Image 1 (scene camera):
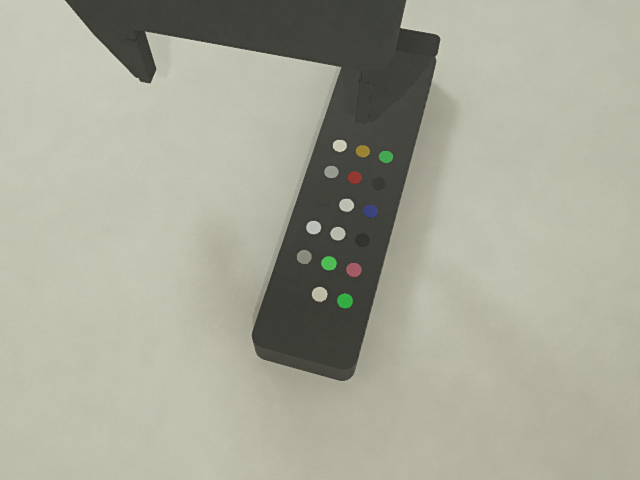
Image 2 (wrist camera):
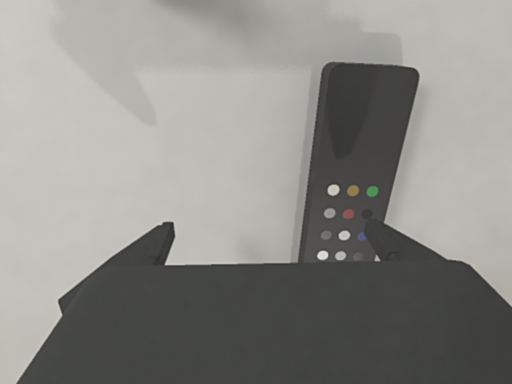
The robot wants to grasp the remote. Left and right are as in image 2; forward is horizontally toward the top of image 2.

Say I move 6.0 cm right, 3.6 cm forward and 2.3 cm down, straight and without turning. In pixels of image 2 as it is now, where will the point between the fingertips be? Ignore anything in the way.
[381, 146]

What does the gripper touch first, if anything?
Nothing
